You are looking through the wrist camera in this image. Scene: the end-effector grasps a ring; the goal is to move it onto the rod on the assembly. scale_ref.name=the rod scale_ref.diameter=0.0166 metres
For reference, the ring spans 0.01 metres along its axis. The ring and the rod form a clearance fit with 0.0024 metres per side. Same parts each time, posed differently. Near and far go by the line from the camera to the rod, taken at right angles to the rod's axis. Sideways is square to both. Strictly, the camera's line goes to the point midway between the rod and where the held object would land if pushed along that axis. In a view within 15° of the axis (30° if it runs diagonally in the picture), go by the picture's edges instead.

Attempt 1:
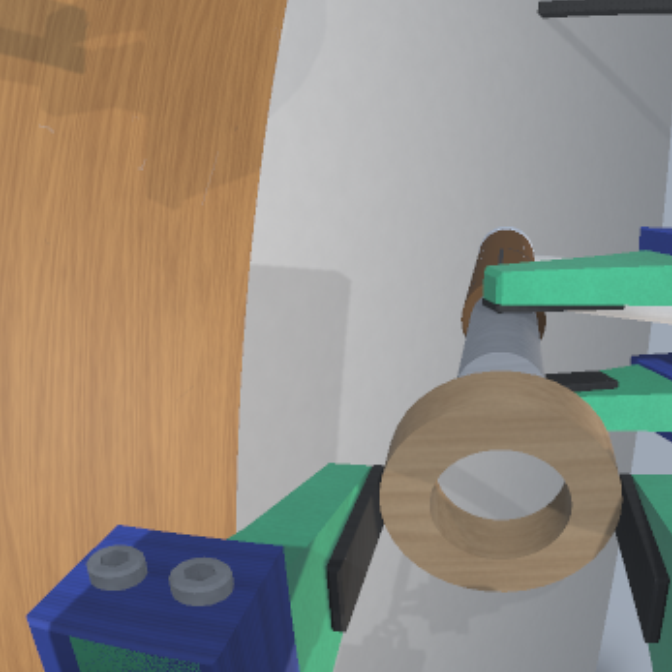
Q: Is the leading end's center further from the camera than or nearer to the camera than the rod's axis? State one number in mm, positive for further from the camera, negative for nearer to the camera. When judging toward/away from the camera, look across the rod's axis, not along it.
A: 7

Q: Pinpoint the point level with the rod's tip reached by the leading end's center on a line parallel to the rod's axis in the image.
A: (502, 434)

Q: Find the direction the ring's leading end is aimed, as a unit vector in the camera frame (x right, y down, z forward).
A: [0.01, -0.42, 0.91]

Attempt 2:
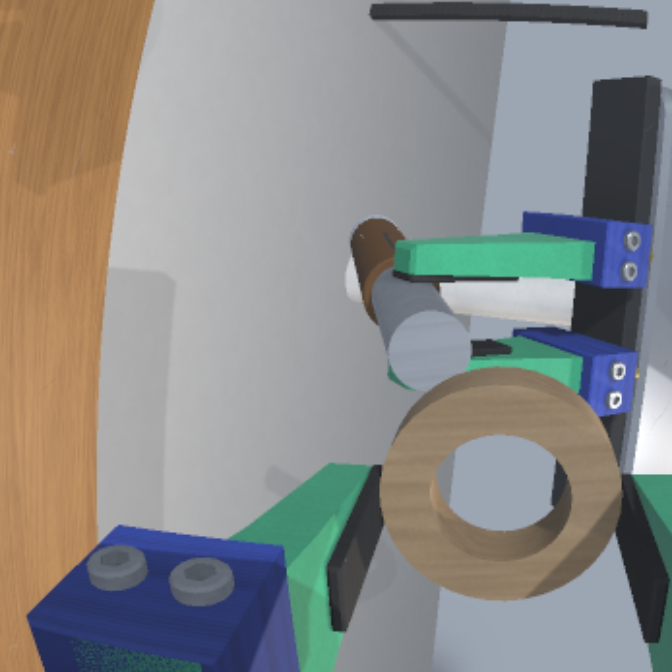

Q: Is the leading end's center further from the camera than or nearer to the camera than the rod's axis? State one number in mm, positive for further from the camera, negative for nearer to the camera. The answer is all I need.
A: 14

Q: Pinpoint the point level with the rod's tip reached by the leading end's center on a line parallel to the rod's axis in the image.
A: (464, 405)

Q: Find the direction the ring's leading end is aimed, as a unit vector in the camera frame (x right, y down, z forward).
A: [0.02, -0.23, 0.97]

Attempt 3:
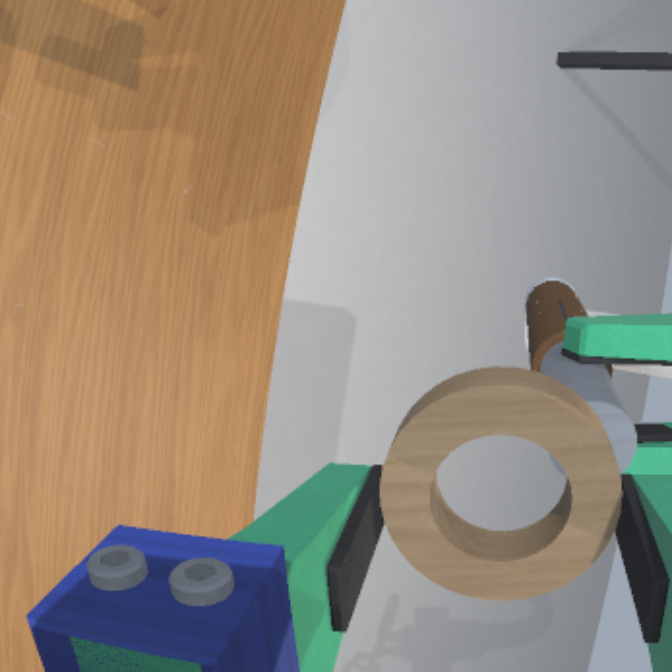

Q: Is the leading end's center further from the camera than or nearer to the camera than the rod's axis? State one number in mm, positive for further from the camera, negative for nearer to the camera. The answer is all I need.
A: -3

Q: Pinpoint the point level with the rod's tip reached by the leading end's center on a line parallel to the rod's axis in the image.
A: (503, 441)

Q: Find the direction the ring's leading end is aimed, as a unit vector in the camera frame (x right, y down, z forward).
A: [0.02, -0.23, 0.97]

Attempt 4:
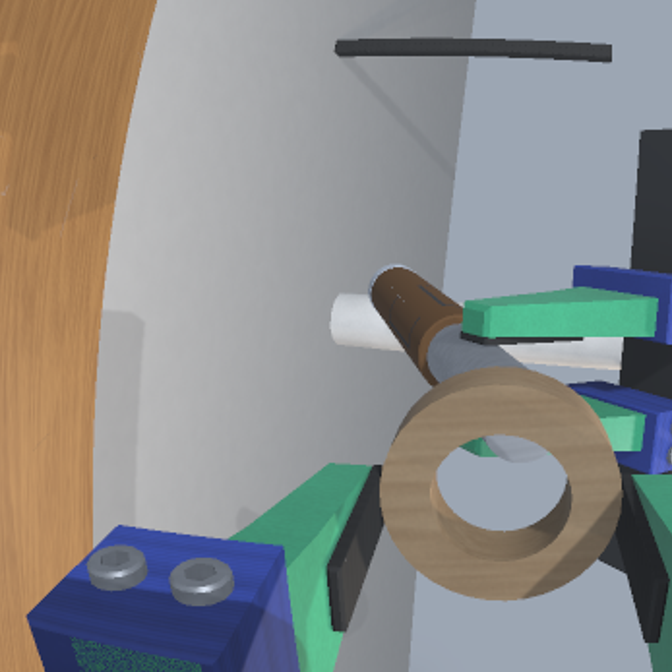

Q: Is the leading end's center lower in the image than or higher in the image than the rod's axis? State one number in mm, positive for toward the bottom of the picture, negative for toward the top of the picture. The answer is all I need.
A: 2

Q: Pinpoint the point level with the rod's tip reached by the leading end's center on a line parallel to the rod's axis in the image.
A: (474, 438)

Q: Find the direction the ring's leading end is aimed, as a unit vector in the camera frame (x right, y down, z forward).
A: [0.02, -0.23, 0.97]

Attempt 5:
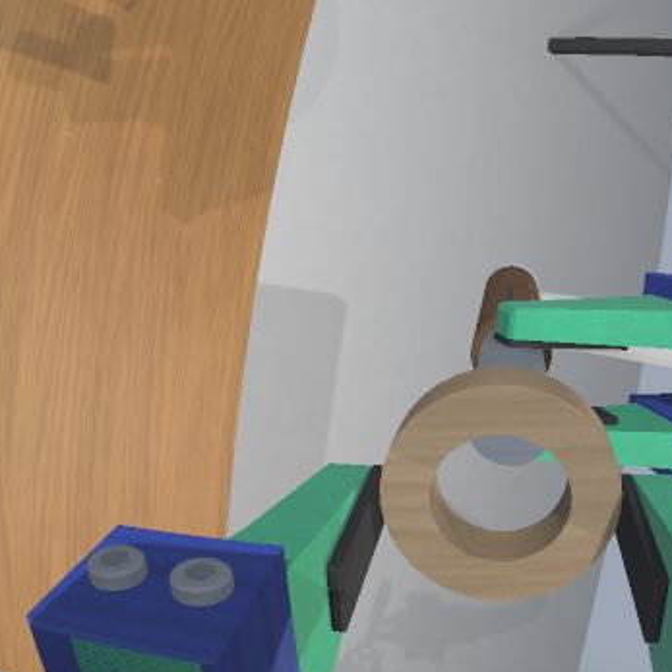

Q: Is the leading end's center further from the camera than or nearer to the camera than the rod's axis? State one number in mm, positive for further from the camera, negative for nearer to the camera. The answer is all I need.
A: 1

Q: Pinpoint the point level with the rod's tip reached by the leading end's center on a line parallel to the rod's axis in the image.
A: (503, 432)

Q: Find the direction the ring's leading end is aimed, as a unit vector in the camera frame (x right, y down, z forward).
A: [0.03, -0.22, 0.97]

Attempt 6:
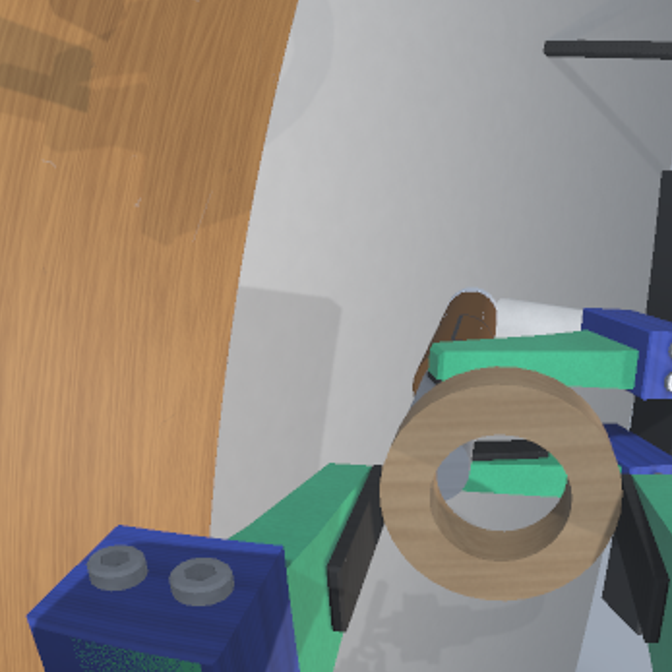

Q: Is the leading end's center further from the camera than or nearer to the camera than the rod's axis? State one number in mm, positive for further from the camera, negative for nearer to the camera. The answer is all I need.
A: -12

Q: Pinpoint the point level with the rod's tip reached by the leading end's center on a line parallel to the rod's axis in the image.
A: (503, 421)

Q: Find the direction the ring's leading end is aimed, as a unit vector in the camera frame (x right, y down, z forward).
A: [0.02, -0.23, 0.97]

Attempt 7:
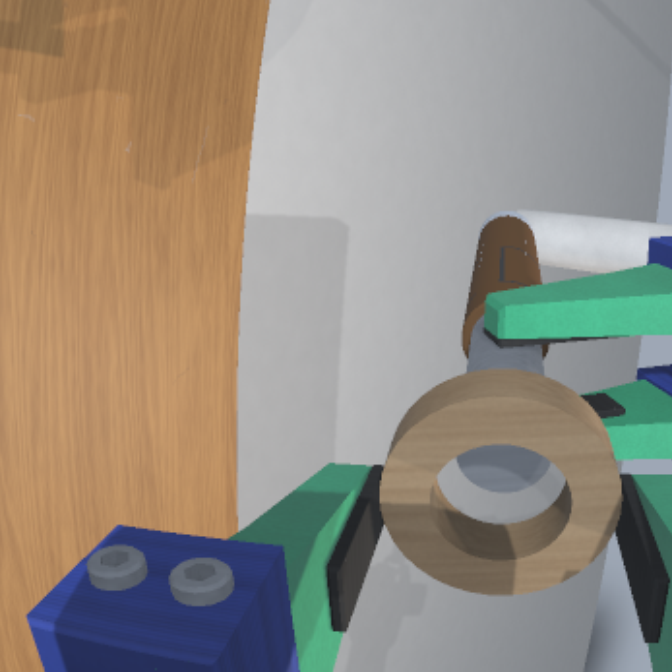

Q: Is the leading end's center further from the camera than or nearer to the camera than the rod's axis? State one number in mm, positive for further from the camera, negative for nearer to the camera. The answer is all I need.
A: 0

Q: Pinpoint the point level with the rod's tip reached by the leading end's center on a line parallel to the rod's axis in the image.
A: (501, 452)

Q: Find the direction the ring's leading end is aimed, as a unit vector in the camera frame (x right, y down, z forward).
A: [0.02, -0.36, 0.93]

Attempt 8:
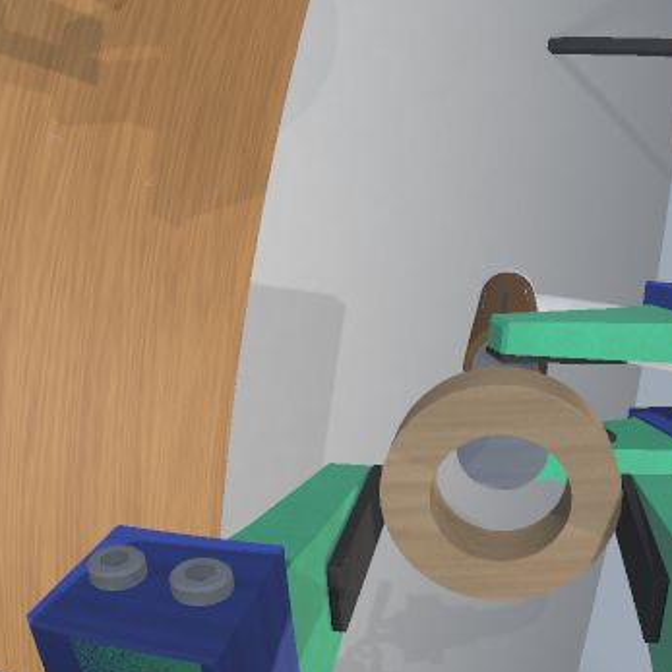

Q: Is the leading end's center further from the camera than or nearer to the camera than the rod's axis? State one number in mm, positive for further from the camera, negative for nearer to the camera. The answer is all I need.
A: 0

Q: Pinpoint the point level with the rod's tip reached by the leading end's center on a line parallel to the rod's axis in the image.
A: (502, 448)

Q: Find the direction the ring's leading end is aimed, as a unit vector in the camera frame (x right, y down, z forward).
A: [0.02, -0.23, 0.97]
